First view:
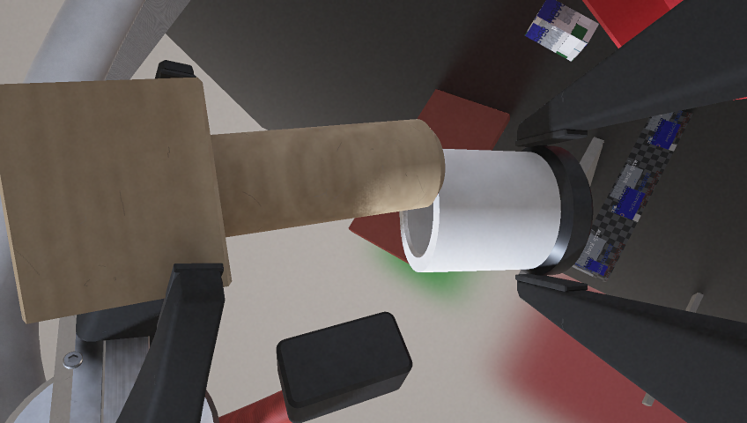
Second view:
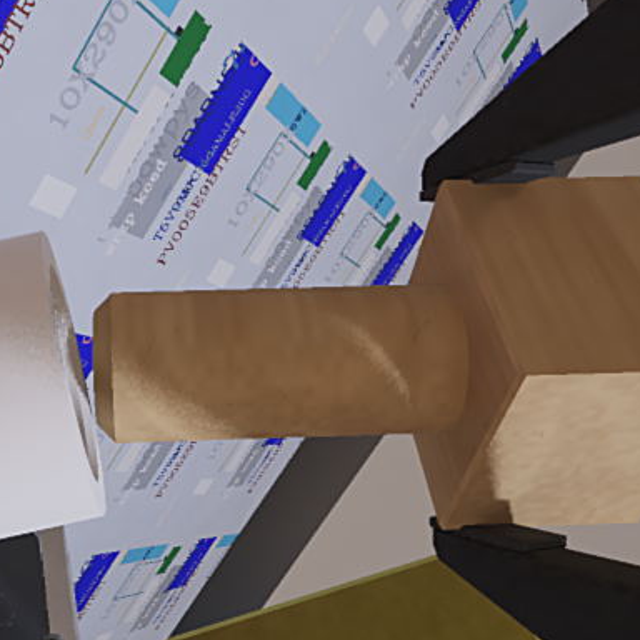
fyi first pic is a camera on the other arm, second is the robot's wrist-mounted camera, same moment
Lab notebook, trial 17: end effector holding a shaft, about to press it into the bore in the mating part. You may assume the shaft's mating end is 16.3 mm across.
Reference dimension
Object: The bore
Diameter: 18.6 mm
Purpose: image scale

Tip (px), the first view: (428, 162)
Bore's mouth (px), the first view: (416, 210)
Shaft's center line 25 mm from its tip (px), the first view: (295, 177)
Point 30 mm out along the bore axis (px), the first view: (270, 209)
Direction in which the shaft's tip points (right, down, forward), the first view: [0.93, -0.14, 0.33]
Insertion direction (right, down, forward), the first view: [0.97, 0.00, 0.23]
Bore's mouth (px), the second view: (75, 372)
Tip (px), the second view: (95, 368)
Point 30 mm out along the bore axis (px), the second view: (394, 304)
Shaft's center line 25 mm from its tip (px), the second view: (325, 361)
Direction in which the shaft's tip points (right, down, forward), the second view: [-1.00, 0.03, -0.03]
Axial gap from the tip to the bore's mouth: 1.3 mm
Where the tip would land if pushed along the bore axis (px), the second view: (84, 370)
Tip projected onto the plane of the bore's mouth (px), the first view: (435, 162)
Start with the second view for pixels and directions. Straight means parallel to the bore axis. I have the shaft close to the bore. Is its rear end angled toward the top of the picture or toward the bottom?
Bottom
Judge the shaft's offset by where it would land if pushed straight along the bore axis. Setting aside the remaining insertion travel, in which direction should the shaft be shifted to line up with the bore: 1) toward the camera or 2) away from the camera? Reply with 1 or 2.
1
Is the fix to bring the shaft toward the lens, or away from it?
Toward the lens, 14.0 mm.
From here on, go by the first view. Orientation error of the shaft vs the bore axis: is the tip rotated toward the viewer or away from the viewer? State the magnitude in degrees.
Away, 7°
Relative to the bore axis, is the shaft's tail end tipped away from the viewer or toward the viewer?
Toward
